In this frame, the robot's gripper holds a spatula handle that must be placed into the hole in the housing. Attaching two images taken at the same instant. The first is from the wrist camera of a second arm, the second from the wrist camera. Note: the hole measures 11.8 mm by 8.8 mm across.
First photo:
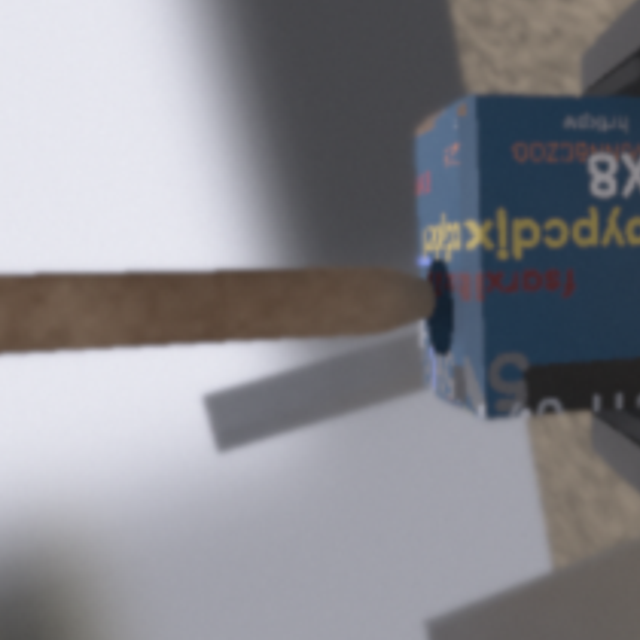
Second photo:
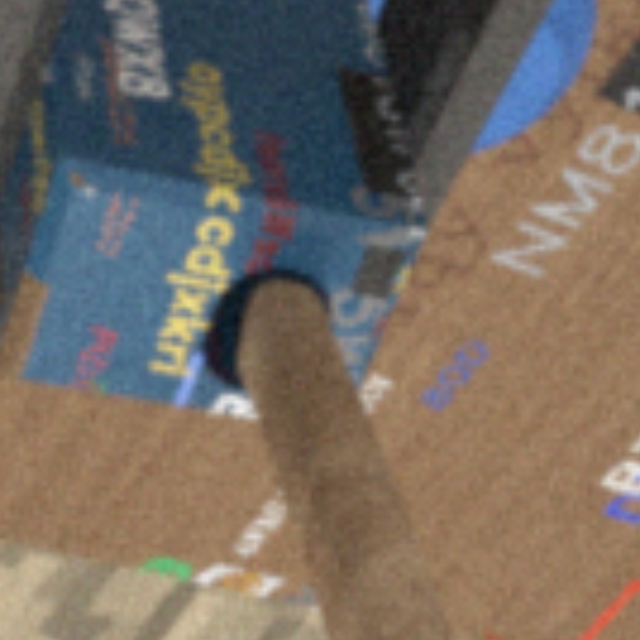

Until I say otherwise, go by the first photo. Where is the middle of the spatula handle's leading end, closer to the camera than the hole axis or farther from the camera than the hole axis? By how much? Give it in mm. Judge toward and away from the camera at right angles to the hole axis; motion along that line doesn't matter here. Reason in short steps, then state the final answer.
The first photo: leading end at (421, 299), hole at (439, 307)
The second photo: leading end at (272, 313), hole at (266, 330)
Let g be the gap along the axis, d the offset away from the first photo's camera, and s the offset downward in the first photo
s ≈ -0.8 mm
In the first photo it looks 1.5 mm out along the axis: 0.98 g + 0.21 d = 1.5
In the second photo it looks -1.1 mm out along the axis: 0.65 g + 0.7 d + 0.3 s = -1.1
Solving: g = 2.2 mm, d = -3.3 mm
Answer: 3.3 mm closer
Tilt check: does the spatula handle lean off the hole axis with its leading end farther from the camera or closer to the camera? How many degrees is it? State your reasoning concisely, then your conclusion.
If it were straight, the spatula handle would be seen about 79° from end-on
It's seen about 66° from end-on
Its back end leans 79 - 66 = 13° closer to the camera, so its leading end points farther from the camera
Answer: 13° farther
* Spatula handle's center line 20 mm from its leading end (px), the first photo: (178, 308)
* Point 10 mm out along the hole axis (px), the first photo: (324, 312)
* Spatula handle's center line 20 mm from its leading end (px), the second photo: (322, 451)
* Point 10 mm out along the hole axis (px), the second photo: (282, 421)
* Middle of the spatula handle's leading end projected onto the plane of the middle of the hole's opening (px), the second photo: (268, 293)
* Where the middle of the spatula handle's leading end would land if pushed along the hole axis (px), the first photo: (447, 298)
